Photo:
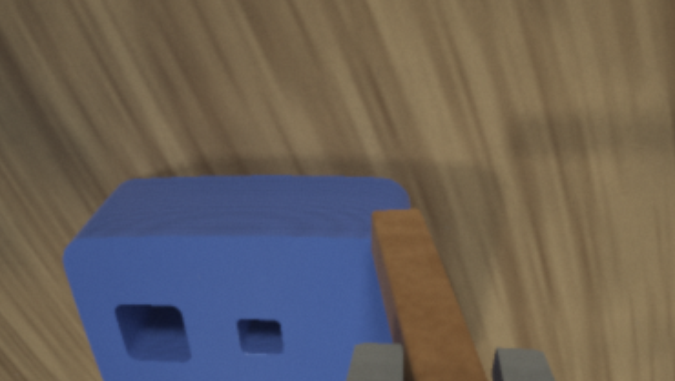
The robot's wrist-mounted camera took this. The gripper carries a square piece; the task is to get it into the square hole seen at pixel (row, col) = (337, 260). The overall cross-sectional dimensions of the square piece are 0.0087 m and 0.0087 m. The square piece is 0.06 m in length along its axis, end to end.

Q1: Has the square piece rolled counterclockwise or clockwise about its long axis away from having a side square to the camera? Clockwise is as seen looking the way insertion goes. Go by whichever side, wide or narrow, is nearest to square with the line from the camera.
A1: Clockwise

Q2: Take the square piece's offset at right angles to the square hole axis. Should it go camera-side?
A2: No.

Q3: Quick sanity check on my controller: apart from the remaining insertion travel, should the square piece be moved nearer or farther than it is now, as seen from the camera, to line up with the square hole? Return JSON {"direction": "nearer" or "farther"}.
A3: {"direction": "farther"}

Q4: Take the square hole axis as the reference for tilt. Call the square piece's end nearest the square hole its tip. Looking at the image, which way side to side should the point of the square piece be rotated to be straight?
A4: Right

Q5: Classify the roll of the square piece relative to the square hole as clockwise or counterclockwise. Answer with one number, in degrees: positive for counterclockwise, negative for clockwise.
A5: 0.9

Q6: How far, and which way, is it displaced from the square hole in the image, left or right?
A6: 22 mm right

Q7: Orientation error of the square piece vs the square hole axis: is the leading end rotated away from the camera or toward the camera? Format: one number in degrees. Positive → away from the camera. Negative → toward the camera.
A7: 2.3

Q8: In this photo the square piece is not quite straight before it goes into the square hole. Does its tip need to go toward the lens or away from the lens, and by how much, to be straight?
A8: Toward the lens, 2.3°

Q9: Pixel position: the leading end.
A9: x=395, y=231

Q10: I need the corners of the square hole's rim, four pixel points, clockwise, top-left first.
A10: x=235, y=319, x=280, y=320, x=283, y=355, x=241, y=353

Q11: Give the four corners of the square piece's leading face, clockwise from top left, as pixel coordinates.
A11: x=371, y=210, x=421, y=208, x=418, y=251, x=371, y=254

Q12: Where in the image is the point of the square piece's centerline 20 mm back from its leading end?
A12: x=416, y=296

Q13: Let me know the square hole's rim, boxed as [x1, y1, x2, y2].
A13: [235, 319, 283, 355]

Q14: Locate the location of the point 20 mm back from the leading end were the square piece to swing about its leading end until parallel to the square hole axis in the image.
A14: x=393, y=297
